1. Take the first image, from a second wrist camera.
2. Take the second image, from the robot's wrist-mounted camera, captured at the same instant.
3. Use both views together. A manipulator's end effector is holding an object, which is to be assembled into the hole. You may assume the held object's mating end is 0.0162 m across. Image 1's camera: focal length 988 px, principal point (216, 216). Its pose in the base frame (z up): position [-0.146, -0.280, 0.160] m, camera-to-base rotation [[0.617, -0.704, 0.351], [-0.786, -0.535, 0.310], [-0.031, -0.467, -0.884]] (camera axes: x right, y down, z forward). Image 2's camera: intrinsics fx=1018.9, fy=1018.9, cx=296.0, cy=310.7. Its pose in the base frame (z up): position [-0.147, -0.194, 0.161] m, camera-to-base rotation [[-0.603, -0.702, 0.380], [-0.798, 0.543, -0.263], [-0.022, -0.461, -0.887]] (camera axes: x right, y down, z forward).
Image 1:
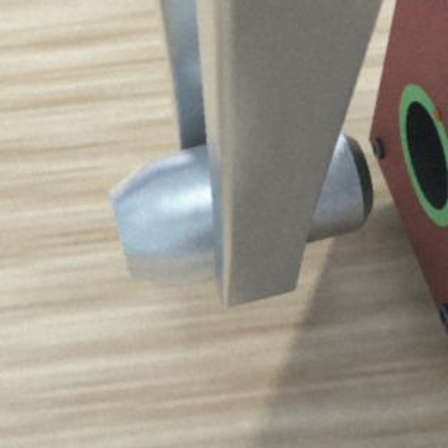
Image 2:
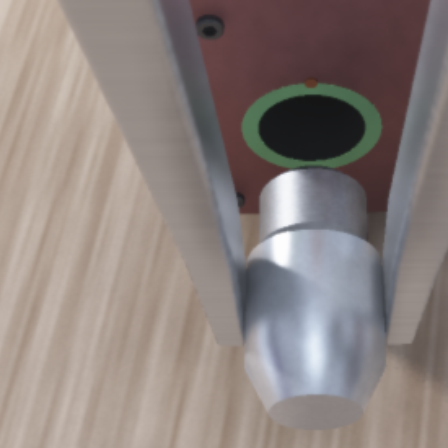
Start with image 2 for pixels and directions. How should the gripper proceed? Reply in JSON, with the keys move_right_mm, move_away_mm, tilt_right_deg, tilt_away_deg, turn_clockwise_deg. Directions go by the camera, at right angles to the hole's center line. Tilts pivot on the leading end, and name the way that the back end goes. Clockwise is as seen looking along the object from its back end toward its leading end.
{"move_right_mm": 0.0, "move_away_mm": -0.8, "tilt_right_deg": 0, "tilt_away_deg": 1, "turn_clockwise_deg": 0}
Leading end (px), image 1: (360, 175)
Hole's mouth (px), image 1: (426, 155)
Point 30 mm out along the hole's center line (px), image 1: (235, 203)
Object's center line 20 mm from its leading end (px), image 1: (232, 206)
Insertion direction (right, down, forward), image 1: [0.97, -0.24, 0.09]
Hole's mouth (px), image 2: (311, 129)
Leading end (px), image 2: (312, 187)
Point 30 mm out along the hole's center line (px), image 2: (313, 297)
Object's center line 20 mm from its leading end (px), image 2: (314, 301)
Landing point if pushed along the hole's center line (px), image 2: (312, 132)
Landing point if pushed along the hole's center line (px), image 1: (425, 158)
